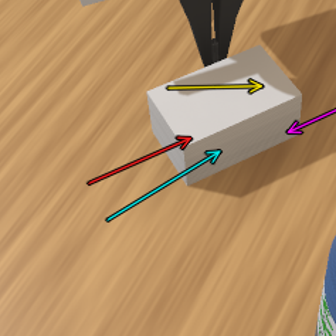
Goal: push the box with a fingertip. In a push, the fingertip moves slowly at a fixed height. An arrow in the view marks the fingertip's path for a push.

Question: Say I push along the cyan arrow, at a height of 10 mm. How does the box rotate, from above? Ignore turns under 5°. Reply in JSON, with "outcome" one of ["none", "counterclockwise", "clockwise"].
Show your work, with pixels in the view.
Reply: The push goes from [107, 219] to [219, 151].
In the view, it goes mostly right.
The center of mass is at [224, 113]. Projected to the push's height, it's at [224, 121].
The push's line passes below the center of mass.
Pushing right, below the center of mass, turns it counterclockwise.
Answer: {"outcome": "counterclockwise"}
